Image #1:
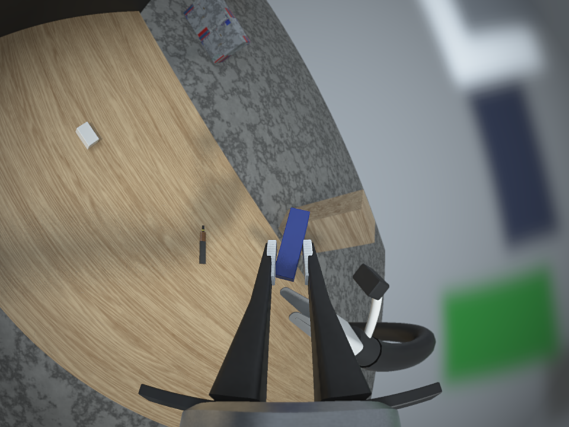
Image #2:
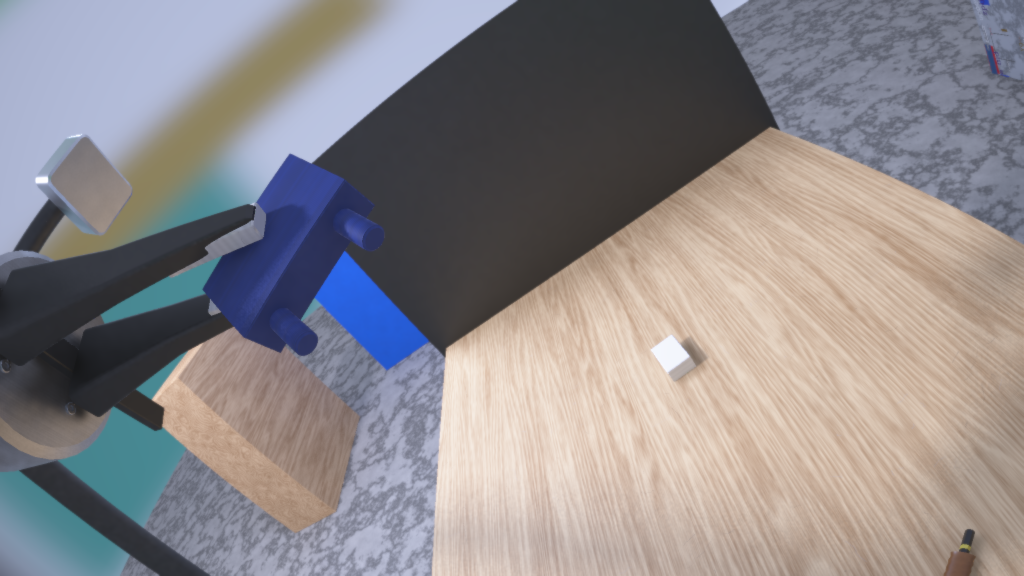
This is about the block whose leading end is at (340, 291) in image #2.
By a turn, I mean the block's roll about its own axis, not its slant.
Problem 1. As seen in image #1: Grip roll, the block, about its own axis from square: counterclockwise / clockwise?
clockwise
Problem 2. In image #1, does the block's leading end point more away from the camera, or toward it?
away
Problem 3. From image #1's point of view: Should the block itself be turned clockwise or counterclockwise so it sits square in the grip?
counterclockwise
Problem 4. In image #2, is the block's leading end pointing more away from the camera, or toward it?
toward
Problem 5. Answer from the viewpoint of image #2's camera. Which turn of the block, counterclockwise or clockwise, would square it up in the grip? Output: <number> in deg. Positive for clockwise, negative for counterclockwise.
15
